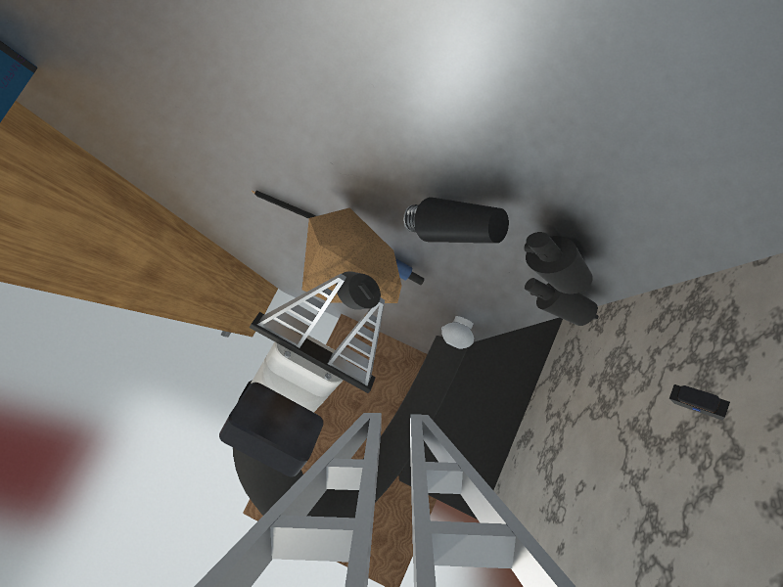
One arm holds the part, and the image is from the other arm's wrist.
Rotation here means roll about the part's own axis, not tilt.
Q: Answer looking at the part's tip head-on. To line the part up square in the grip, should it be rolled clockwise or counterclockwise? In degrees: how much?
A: Counterclockwise, 22°
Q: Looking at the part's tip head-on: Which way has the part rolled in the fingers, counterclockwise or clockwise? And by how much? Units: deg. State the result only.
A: Clockwise, 22°
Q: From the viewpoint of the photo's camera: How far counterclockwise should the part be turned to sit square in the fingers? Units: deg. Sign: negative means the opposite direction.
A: +22
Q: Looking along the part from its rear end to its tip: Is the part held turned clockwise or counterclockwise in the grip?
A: Counterclockwise
